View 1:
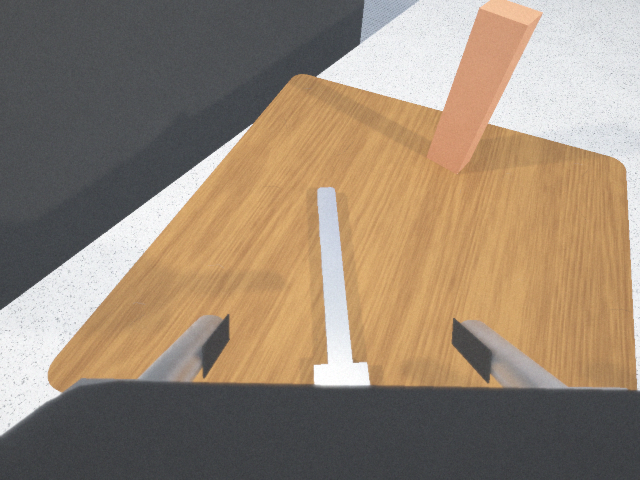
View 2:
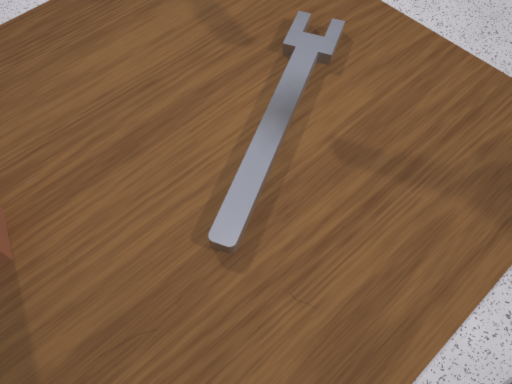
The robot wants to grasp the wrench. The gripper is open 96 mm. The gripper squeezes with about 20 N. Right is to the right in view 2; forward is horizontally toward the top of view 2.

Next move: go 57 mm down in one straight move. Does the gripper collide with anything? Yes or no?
No
